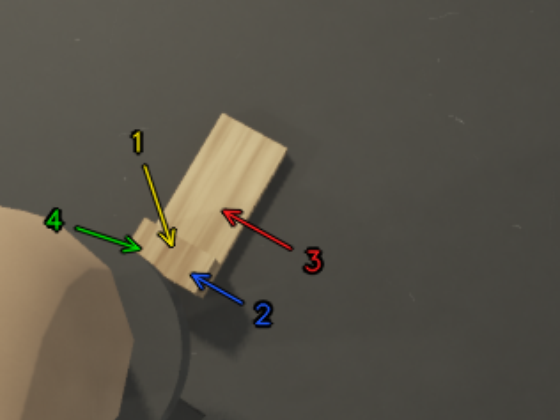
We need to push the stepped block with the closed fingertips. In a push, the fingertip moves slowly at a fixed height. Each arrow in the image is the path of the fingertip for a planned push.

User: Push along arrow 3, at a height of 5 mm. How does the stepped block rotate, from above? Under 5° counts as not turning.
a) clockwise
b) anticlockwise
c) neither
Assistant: b
